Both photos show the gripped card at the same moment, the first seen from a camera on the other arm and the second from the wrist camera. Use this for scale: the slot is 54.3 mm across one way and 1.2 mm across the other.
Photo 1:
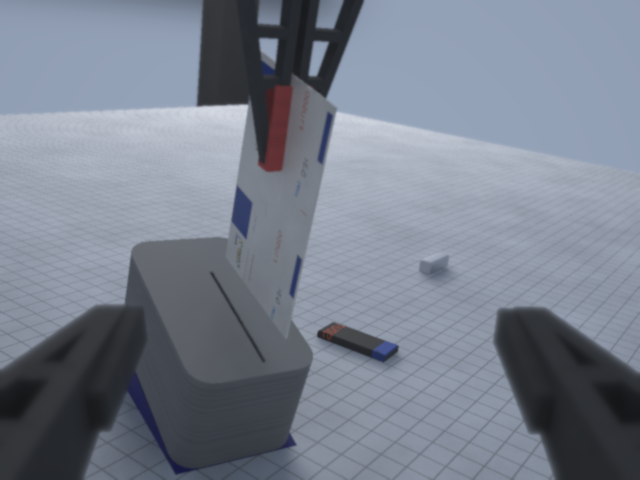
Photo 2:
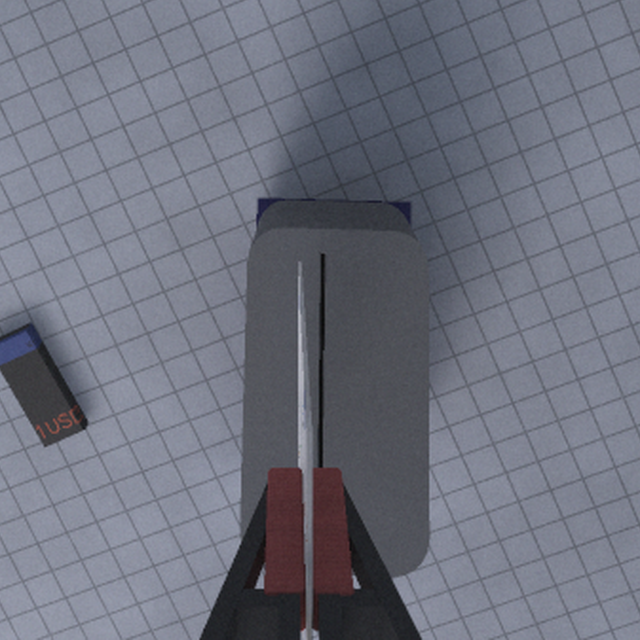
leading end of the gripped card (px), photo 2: (299, 370)
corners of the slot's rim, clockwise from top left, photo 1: (210, 273), (213, 273), (264, 359), (261, 359)
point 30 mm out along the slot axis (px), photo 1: (251, 248)
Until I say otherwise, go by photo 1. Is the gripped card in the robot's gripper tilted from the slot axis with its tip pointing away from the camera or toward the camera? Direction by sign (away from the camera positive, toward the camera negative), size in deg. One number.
-1
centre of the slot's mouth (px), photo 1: (235, 313)
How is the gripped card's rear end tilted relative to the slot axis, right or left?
left
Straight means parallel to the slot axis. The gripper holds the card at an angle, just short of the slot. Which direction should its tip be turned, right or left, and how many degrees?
Left, 3 degrees
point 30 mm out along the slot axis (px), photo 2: (323, 408)
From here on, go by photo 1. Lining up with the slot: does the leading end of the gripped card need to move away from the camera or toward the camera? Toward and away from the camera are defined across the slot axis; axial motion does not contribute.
toward
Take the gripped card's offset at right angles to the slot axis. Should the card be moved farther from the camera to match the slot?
No
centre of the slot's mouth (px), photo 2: (321, 359)
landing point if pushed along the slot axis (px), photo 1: (249, 312)
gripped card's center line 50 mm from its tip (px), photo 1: (275, 176)
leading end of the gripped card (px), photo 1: (254, 295)
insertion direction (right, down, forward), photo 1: [-0.24, 0.83, 0.50]
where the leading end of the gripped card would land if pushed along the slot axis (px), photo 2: (300, 357)
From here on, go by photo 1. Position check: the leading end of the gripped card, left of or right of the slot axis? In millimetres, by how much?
right, 5.1 mm
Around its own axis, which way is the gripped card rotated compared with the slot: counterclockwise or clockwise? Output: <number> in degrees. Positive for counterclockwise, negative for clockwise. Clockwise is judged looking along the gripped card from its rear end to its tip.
1
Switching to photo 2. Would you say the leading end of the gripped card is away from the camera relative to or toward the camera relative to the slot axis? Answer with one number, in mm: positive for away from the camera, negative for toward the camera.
-0.3
